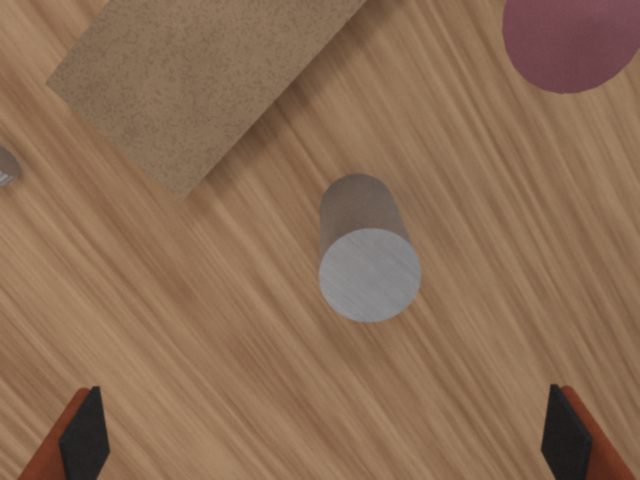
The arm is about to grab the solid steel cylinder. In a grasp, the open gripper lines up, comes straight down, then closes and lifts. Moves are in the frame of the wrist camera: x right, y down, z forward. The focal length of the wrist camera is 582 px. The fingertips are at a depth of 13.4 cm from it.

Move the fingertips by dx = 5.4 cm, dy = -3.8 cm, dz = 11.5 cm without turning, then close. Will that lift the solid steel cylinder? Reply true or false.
false

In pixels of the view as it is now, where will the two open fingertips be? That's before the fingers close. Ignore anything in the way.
(330, 247) and (566, 246)

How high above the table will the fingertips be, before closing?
4.3 cm
